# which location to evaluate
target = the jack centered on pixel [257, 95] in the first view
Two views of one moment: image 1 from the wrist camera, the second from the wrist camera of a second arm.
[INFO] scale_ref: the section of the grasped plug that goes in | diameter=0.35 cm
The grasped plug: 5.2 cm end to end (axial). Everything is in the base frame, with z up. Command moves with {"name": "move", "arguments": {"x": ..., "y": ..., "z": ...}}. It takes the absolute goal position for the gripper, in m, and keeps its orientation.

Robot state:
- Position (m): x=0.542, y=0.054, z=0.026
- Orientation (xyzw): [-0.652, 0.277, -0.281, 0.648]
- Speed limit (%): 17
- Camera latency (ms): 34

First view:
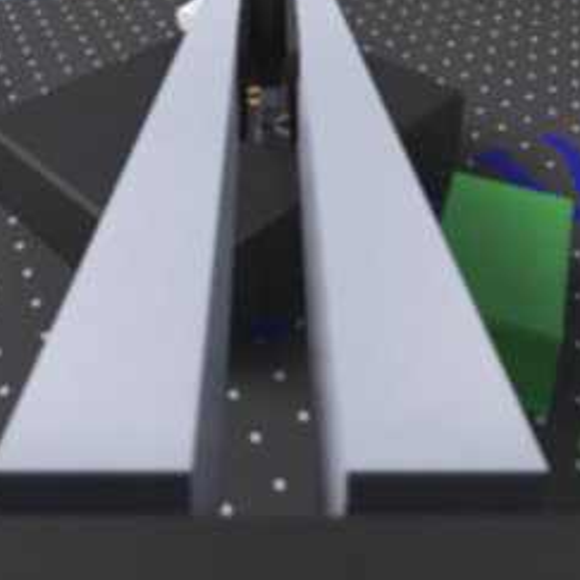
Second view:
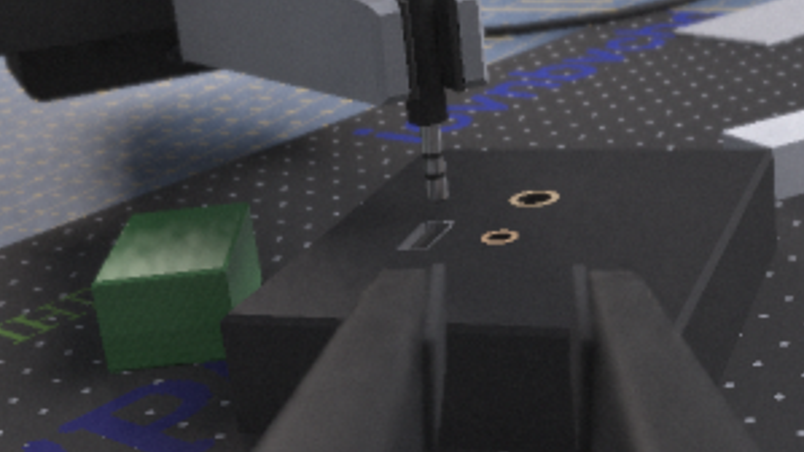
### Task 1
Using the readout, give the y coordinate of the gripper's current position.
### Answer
0.054
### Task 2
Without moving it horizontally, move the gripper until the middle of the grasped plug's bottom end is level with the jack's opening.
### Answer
{"name": "move", "arguments": {"x": 0.542, "y": 0.054, "z": 0.025}}
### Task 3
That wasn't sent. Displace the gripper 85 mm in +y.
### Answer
{"name": "move", "arguments": {"x": 0.542, "y": 0.139, "z": 0.026}}
